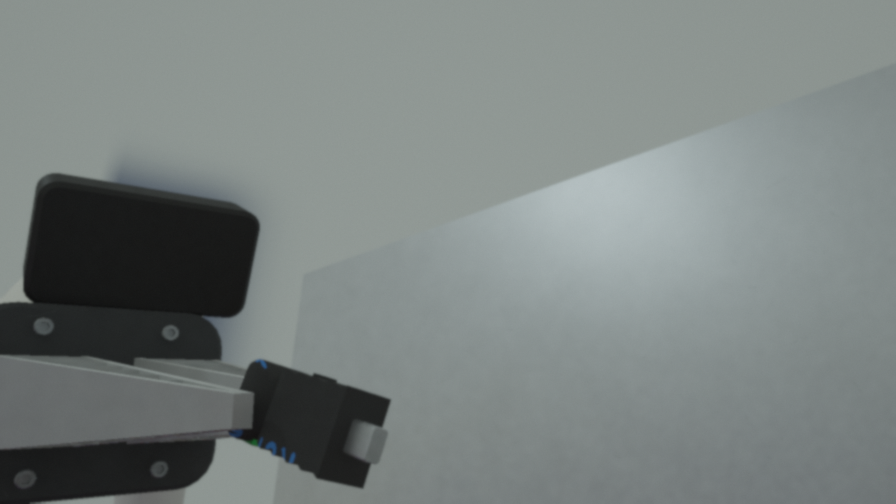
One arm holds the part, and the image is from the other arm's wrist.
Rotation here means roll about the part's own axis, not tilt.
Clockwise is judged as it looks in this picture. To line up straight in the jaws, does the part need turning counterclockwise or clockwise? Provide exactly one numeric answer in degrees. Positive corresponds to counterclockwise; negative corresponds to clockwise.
14.9
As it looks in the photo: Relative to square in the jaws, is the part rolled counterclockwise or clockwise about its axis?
clockwise
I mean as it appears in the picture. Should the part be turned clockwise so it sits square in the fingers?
no
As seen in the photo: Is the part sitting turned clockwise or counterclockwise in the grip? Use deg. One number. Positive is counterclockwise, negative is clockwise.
-14.9
